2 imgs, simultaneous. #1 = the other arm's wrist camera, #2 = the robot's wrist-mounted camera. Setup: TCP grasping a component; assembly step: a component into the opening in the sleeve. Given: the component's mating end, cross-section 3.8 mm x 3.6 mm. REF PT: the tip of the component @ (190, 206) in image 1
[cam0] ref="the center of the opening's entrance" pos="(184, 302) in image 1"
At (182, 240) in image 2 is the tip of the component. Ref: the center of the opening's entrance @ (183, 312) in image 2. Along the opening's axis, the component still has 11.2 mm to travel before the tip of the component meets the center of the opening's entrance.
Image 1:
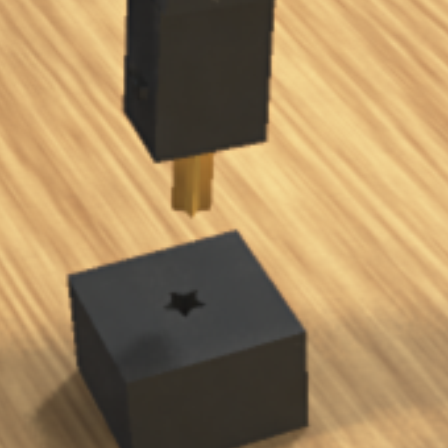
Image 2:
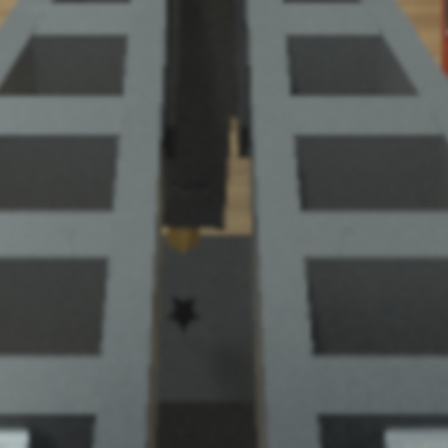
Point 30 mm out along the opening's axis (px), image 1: (165, 38)
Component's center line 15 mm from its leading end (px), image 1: (196, 73)
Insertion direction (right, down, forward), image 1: [0.02, 0.79, 0.61]
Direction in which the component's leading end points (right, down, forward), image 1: [-0.07, 0.78, 0.63]
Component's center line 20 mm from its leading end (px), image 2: (191, 110)
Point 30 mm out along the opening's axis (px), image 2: (181, 141)
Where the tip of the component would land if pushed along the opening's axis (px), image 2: (183, 300)
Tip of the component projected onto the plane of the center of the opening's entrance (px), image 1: (196, 298)
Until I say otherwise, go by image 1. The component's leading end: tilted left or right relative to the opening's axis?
Left
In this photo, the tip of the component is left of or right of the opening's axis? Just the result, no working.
Right
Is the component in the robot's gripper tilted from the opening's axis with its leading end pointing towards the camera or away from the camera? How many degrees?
2° away
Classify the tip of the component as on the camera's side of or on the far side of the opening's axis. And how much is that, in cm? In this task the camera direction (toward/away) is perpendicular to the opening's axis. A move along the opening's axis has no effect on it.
0.05 cm to the far side
